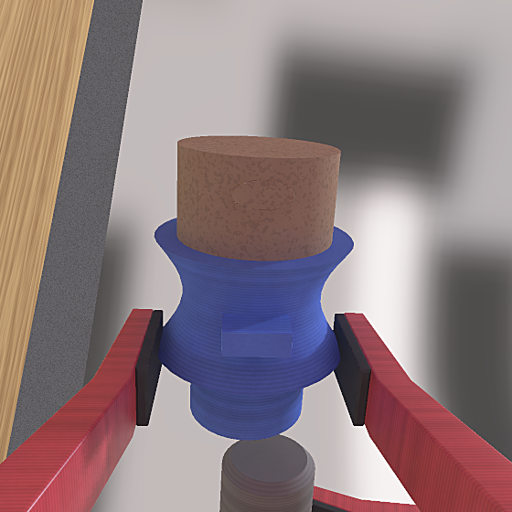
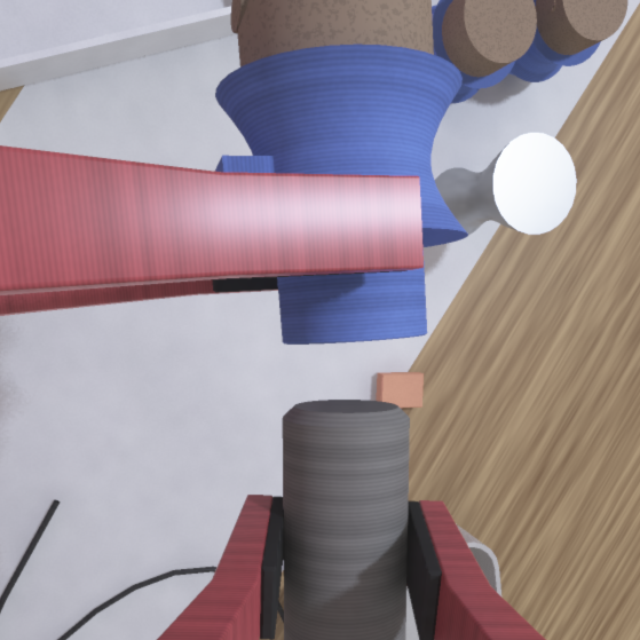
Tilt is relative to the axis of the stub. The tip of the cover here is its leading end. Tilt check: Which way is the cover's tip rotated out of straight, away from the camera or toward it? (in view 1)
The tip is rotated 4.2° away from the camera.
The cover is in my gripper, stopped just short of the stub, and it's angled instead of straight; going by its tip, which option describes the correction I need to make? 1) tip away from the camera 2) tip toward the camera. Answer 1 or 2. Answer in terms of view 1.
2
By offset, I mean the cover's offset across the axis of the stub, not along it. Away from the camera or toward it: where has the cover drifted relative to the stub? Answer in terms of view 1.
Away from it
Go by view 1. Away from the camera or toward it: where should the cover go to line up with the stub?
Toward it
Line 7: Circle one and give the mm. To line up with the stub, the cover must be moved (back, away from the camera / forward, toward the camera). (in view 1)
Forward, toward the camera, 2.9 mm
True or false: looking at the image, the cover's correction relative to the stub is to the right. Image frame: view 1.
True
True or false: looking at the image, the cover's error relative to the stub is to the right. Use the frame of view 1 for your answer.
False
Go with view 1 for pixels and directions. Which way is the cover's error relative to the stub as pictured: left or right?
Left
